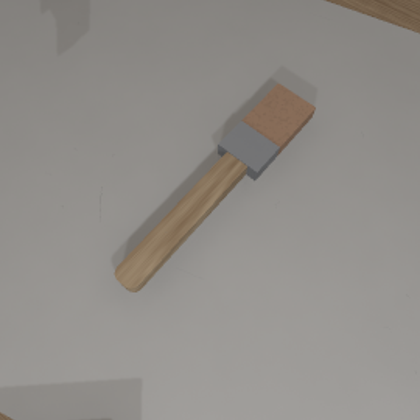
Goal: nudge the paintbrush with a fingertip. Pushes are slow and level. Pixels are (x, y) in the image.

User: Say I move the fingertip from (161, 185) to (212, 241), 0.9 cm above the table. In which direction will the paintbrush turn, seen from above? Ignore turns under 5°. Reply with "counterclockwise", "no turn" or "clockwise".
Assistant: counterclockwise
